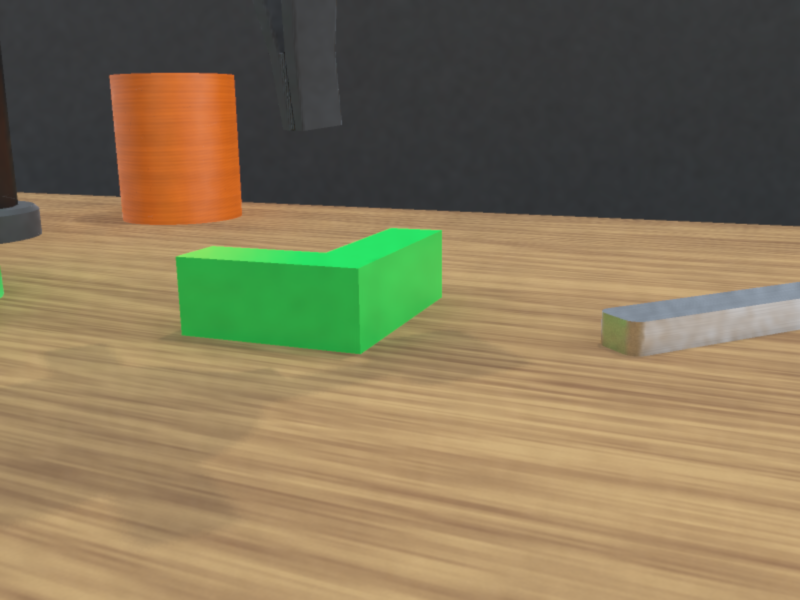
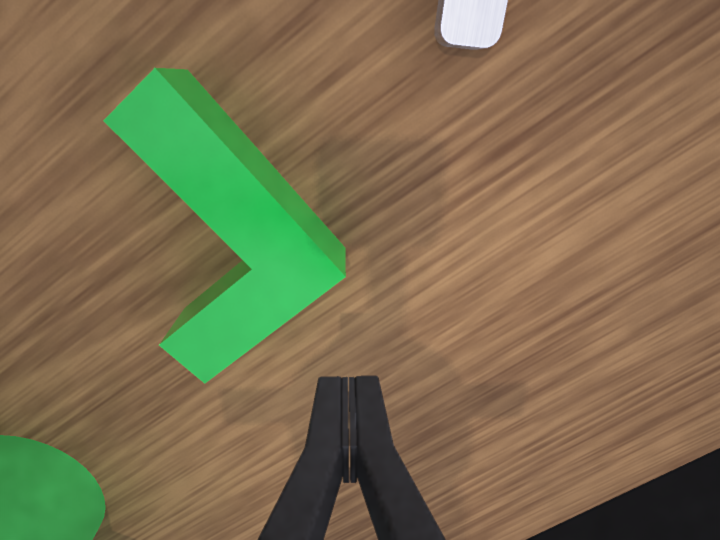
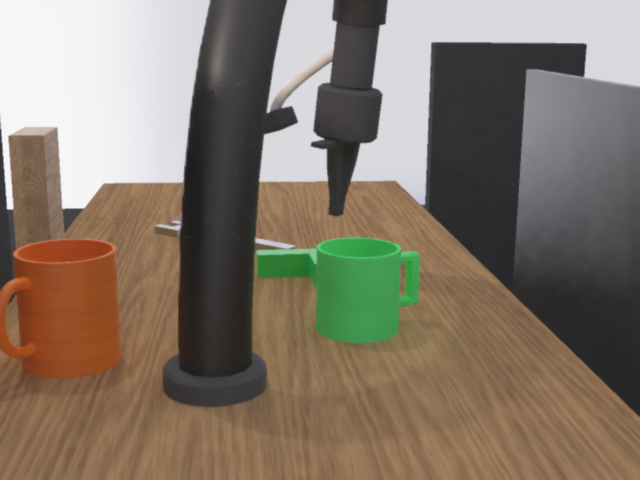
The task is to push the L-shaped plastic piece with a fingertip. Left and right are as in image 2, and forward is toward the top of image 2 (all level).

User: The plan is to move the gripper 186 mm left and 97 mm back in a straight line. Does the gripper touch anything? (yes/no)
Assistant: yes
